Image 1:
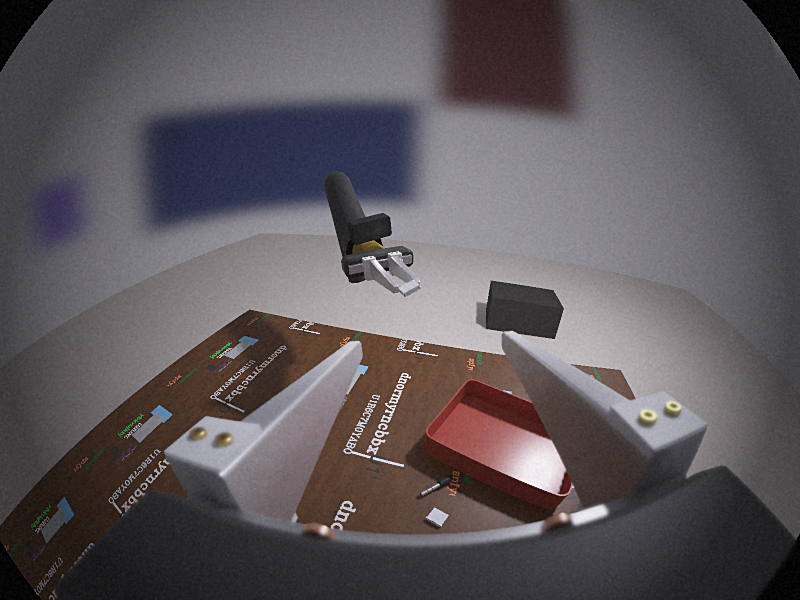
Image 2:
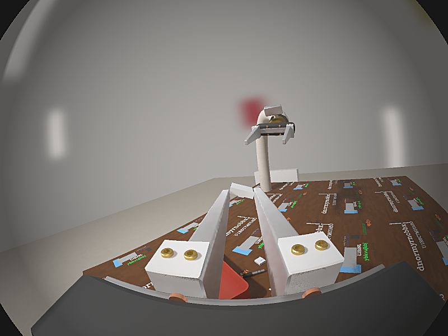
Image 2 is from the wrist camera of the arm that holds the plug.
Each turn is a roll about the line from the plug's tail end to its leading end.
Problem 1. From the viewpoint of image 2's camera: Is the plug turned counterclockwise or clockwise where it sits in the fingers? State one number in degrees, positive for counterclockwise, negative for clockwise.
-18

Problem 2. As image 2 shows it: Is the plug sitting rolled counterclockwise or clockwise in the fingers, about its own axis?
Clockwise

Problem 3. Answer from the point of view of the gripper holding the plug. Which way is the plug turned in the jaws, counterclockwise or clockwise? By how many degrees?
Clockwise, 18°

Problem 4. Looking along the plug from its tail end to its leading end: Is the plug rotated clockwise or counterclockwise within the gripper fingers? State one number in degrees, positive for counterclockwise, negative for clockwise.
-18
